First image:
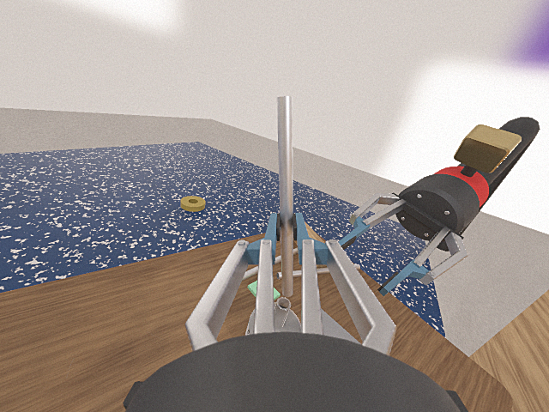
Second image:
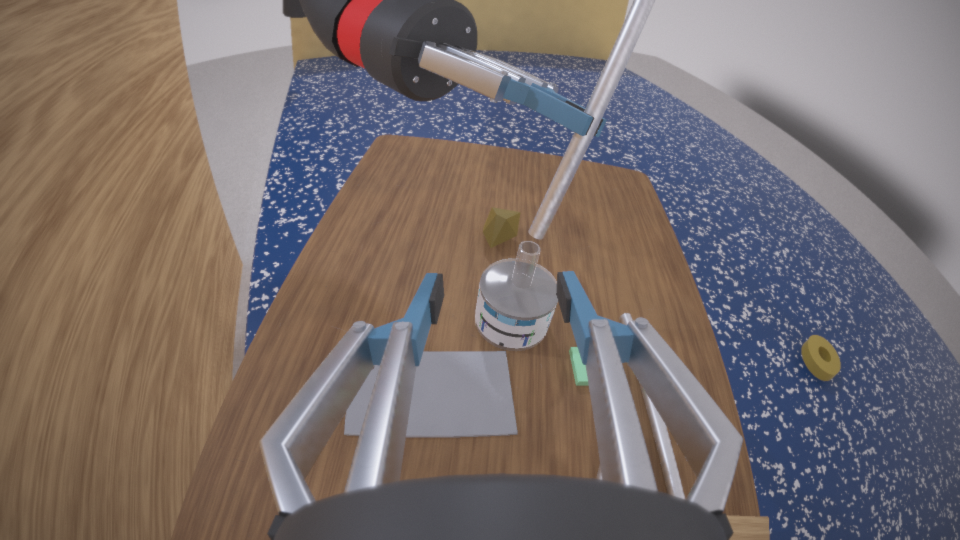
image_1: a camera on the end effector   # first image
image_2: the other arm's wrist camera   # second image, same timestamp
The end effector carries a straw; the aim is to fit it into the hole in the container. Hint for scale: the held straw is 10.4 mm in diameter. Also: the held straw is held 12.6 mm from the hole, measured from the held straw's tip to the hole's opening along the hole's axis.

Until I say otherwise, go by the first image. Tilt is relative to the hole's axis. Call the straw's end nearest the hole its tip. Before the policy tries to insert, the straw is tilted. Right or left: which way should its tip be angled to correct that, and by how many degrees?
Left, 15 degrees

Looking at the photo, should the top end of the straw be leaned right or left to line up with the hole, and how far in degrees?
Right, 15°

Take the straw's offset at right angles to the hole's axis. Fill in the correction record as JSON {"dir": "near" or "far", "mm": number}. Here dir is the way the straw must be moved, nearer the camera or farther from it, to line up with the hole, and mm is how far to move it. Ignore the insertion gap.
{"dir": "near", "mm": 2}

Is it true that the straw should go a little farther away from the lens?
No
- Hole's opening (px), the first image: (284, 303)
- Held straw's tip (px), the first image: (287, 292)
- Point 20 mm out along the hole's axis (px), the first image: (289, 289)
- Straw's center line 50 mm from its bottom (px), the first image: (286, 248)
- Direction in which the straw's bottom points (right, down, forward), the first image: [0.03, 0.92, 0.39]
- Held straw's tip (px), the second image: (535, 234)
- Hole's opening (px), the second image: (529, 247)
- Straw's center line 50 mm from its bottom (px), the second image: (569, 164)
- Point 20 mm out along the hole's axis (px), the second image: (535, 223)
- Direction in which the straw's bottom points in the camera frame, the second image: [-0.33, 0.77, 0.55]
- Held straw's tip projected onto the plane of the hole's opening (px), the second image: (532, 249)
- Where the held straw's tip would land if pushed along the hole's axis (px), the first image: (284, 301)

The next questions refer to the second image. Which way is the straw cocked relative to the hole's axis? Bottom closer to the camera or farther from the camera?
Closer

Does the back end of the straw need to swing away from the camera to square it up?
No
